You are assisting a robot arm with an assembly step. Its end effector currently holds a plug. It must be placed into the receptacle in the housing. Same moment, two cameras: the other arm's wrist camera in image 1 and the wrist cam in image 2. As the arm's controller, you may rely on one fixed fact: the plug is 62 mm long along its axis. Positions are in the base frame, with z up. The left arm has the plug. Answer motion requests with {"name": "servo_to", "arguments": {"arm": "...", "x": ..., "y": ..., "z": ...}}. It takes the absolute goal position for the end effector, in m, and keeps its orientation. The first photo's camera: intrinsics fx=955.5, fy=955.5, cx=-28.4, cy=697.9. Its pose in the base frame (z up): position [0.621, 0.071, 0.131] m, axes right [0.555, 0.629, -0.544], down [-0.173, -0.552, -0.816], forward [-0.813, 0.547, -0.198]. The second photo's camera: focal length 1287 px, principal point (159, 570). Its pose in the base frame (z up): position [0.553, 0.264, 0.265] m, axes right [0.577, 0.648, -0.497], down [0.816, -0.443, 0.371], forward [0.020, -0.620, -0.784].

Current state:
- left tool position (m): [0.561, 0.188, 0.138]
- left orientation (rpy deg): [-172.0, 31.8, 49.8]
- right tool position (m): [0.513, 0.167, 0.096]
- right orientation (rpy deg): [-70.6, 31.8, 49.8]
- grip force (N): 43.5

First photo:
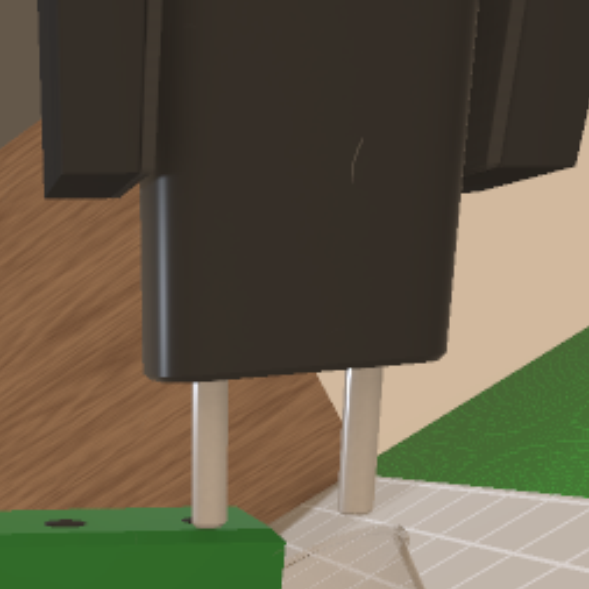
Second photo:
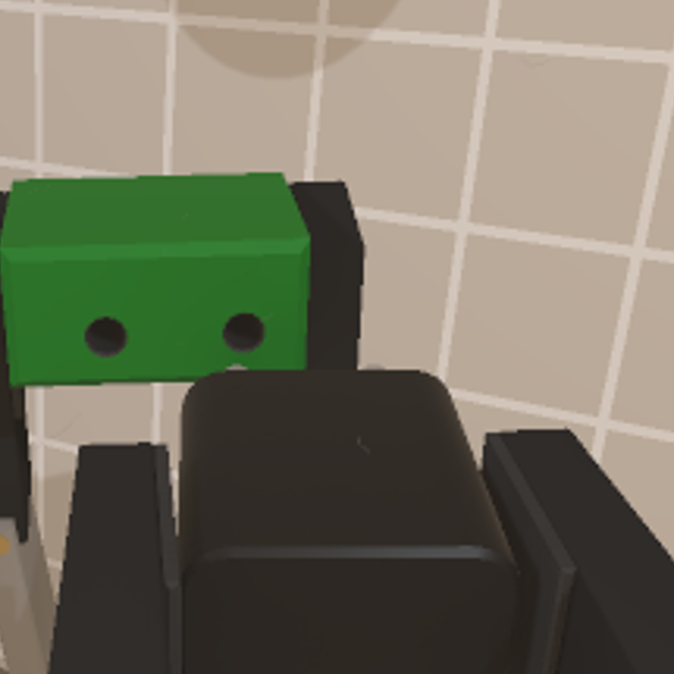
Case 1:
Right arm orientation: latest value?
[-70.6, 31.8, 49.8]
